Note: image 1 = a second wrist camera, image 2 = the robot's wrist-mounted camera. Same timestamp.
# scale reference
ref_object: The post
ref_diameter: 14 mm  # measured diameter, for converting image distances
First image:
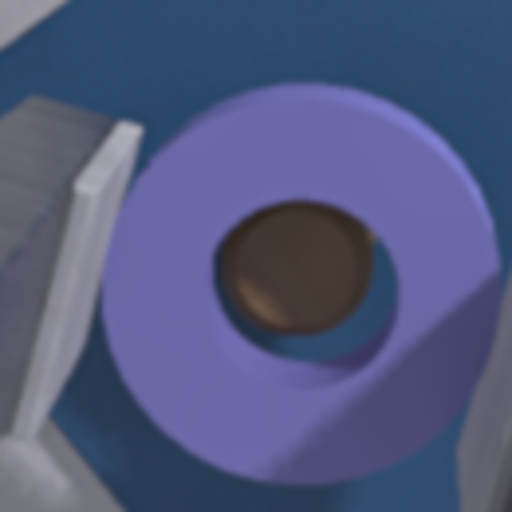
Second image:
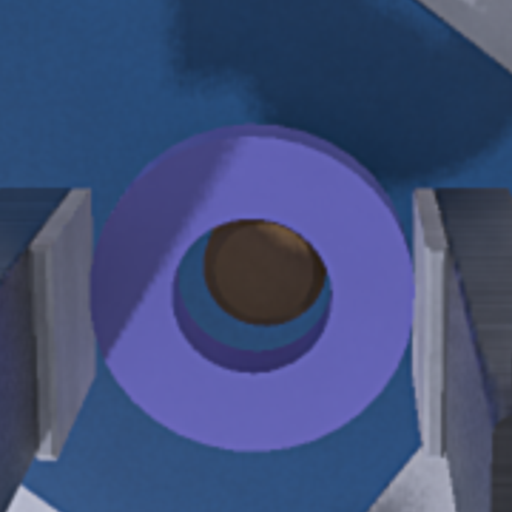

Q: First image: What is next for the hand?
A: It's lined up and straight, so push it straight on.
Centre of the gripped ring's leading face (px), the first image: [306, 271]
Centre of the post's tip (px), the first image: [296, 269]
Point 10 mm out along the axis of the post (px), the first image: [289, 302]
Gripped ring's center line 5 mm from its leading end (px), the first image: [303, 288]
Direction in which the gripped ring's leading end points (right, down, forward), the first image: [0.00, -0.15, 0.99]
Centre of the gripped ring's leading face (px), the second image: [255, 277]
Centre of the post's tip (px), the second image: [264, 270]
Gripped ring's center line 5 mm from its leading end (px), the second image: [253, 291]
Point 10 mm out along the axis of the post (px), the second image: [259, 299]
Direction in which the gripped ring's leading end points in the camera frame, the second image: [0.00, -0.15, 0.99]
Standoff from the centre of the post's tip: 1.1 mm
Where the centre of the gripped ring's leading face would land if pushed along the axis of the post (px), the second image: [256, 273]
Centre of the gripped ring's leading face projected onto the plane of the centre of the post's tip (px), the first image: [306, 268]
